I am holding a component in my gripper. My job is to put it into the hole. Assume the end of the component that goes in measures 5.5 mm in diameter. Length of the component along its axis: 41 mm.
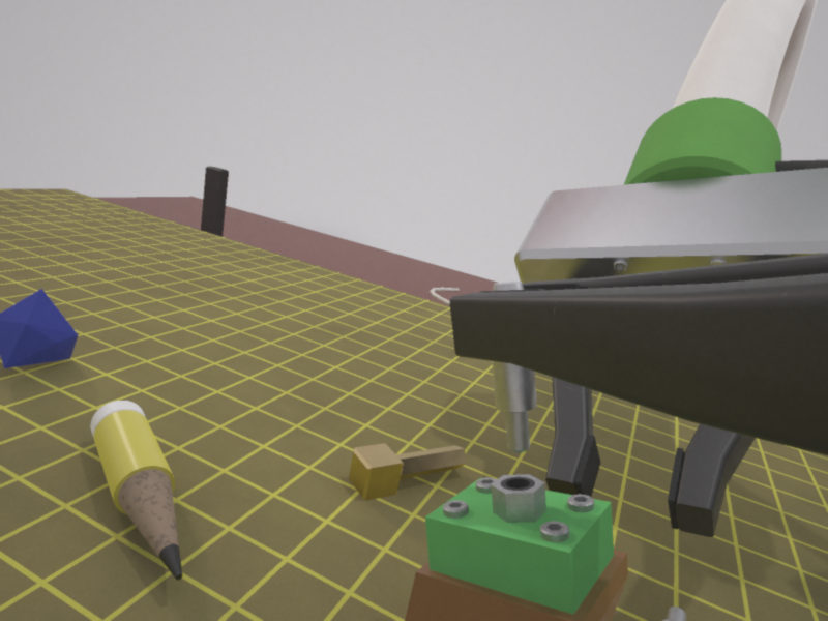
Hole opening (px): (517,483)
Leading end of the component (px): (518,449)
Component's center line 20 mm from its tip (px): (513,369)
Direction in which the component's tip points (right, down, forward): [0.08, 0.99, 0.10]
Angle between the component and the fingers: 88.7°
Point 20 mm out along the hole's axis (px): (511,402)
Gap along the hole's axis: 7.3 mm
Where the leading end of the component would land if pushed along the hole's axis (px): (520,478)
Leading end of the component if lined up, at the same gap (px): (515,454)
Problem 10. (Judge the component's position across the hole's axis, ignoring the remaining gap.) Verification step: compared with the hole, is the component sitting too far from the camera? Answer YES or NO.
YES
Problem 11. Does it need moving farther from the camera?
No.
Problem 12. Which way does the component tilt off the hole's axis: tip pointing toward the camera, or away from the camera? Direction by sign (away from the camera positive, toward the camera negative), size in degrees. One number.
+0.6
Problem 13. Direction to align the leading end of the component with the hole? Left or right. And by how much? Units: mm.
Left, 0.9 mm
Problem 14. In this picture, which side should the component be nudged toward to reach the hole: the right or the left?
It should be nudged toward the left.
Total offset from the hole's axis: 3.2 mm
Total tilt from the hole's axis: 0.6°
